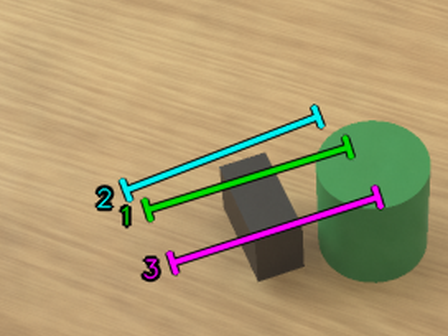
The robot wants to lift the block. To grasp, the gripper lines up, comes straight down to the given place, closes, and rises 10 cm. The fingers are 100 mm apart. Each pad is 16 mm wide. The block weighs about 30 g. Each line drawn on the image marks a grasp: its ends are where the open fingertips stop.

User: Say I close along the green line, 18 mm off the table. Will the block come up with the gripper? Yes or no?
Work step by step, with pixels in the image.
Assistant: Open fingertips: (147, 209) and (348, 147)
Way in: clear.
The fingers overlap it by 12 mm from their tips.
Width at the pads: 22 mm
Once gripped, the pads press on it head-on.
Weight: about 30 g
Center of mass: (261, 216), 20 mm horizontally from the middle of where it's gripped
The pads can hold that.
Answer: Yes
